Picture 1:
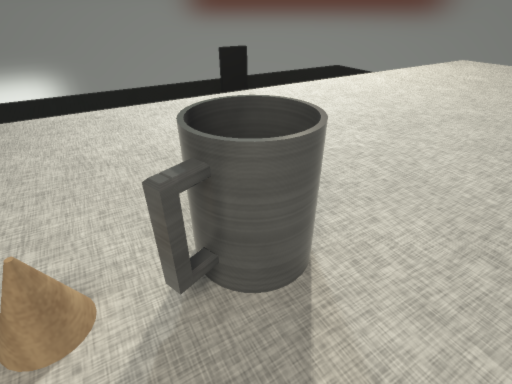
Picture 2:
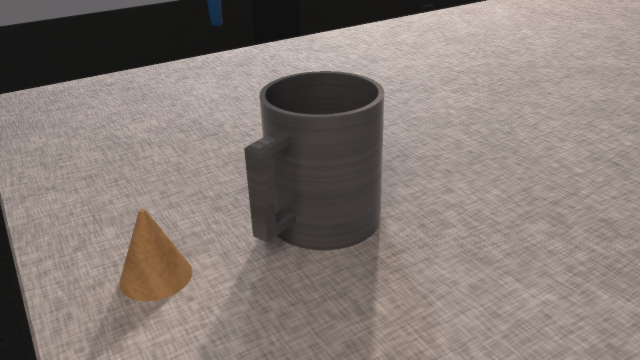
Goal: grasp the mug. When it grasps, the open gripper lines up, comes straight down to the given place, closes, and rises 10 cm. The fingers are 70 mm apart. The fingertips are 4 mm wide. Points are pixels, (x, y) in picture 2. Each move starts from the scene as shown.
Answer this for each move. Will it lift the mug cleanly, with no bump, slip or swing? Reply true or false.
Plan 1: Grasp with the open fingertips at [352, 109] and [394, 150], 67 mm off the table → false
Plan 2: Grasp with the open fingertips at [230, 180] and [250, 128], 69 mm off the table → false
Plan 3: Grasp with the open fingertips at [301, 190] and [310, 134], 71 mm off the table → true
